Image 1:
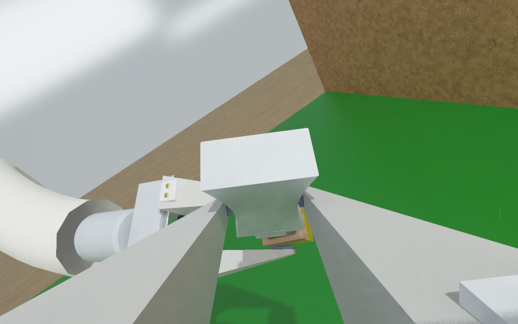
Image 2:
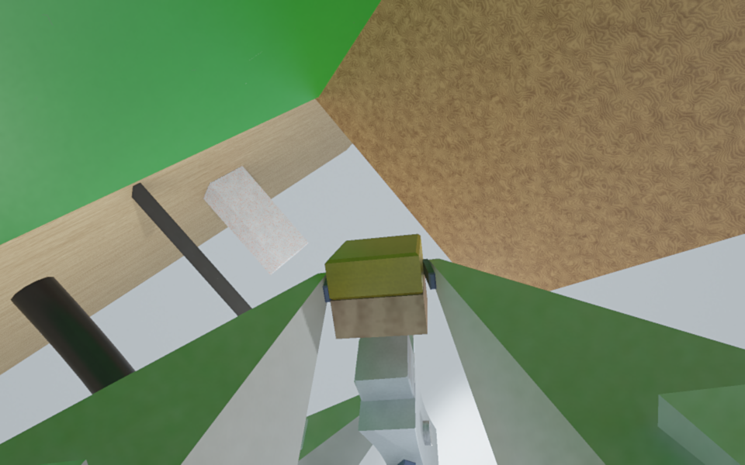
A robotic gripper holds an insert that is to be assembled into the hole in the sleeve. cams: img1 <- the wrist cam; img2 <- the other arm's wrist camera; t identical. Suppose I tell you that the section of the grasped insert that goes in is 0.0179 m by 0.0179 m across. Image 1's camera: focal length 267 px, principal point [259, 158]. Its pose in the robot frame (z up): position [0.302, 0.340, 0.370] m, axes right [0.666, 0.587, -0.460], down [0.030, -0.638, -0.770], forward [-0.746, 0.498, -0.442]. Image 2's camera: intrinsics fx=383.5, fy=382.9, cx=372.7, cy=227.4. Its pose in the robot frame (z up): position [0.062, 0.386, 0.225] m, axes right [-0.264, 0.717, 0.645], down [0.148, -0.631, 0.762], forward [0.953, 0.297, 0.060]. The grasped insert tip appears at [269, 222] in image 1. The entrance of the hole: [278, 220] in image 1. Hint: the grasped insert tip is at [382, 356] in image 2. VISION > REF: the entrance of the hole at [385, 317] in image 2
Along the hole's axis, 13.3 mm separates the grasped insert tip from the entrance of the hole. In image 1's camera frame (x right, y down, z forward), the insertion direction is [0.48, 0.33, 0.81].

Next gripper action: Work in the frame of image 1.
Tilt the insert's back end 13 degrees down in the image and 21 degrees away from the camera, pivoting on its tip. Move the insert 2.6 mm up in the image and 1.0 mm away from the camera. Then push it straight in.
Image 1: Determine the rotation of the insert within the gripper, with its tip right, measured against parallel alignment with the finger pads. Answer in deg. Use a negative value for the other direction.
0
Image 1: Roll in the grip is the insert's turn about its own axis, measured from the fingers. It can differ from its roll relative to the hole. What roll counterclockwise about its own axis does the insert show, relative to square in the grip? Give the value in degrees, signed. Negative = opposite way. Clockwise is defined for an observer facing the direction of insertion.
0
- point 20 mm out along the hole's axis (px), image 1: [264, 215]
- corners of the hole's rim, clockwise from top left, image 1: [262, 208], [290, 201], [295, 233], [266, 239]
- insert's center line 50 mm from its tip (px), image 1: [263, 193]
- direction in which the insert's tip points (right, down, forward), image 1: [0.08, 0.46, 0.88]
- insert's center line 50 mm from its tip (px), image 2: [407, 433]
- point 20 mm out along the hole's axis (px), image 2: [392, 373]
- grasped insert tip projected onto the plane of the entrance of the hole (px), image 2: [377, 318]
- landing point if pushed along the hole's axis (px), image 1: [278, 225]
